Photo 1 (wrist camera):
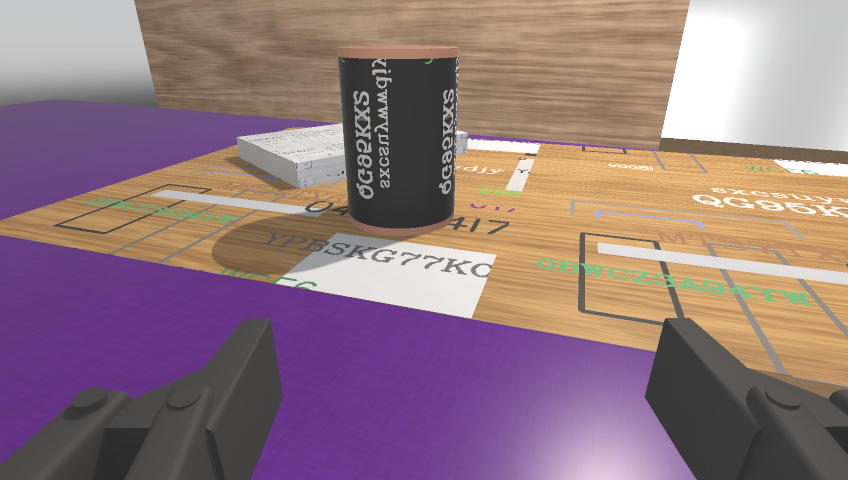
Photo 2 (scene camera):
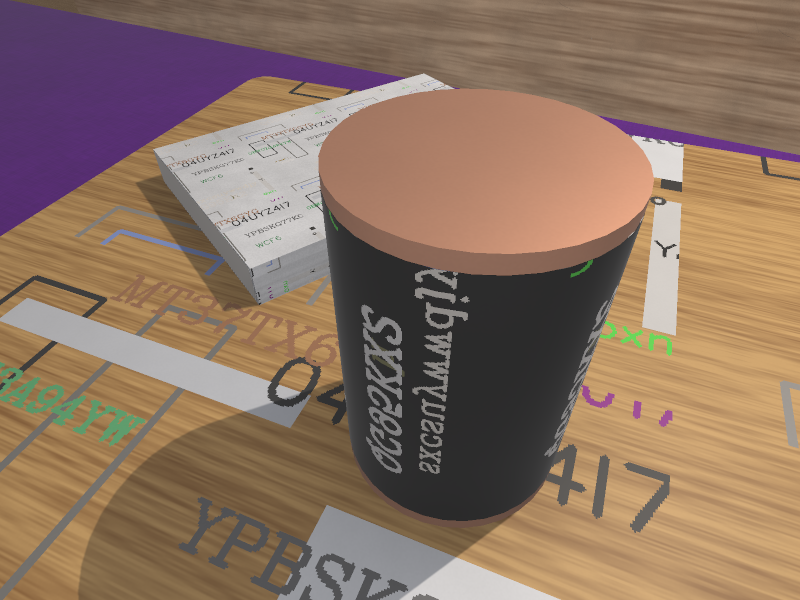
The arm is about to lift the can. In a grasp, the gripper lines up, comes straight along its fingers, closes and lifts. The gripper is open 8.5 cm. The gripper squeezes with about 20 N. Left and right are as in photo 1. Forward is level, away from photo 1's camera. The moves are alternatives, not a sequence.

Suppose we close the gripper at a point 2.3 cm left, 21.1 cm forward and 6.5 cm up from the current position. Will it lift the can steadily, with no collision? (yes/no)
yes

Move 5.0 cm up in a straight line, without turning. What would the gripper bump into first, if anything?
Nothing

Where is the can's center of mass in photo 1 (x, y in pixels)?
(400, 137)
